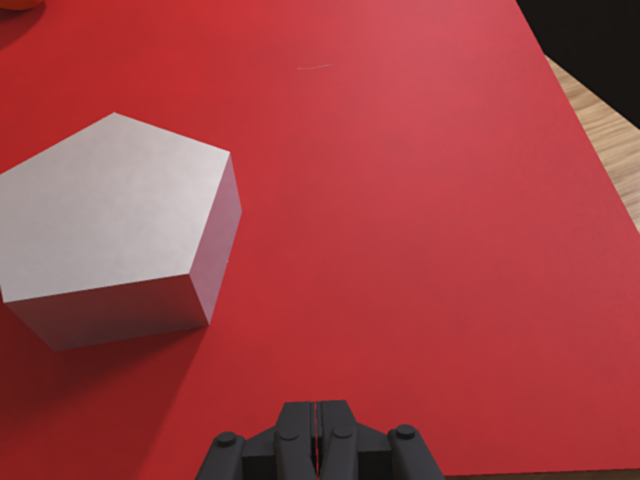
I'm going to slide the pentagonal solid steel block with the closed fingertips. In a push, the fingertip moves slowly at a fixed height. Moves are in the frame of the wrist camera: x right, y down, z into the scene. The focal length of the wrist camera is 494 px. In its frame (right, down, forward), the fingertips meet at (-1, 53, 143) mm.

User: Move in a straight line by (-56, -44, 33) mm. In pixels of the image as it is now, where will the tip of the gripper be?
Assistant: (158, 266)

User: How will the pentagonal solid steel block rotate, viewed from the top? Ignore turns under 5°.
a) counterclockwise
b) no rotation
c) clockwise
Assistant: b
